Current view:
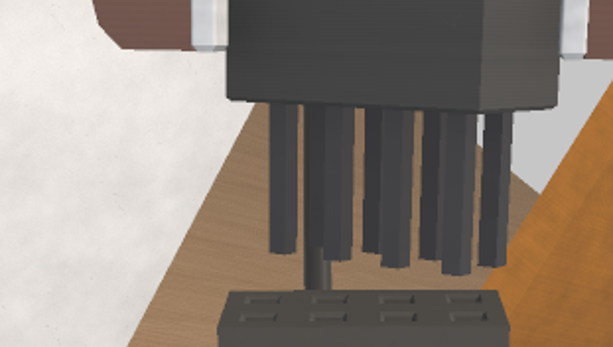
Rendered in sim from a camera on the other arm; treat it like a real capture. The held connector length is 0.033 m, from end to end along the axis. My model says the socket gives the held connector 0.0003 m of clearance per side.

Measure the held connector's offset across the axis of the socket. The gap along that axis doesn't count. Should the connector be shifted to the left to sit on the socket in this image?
Yes
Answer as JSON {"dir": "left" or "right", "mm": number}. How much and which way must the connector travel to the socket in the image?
{"dir": "left", "mm": 2}
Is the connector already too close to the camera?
No
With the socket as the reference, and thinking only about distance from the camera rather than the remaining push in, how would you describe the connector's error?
Further from the camera than the target
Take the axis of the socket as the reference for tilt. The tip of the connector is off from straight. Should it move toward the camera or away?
away
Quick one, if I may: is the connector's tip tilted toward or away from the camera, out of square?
Toward
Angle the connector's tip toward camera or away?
away
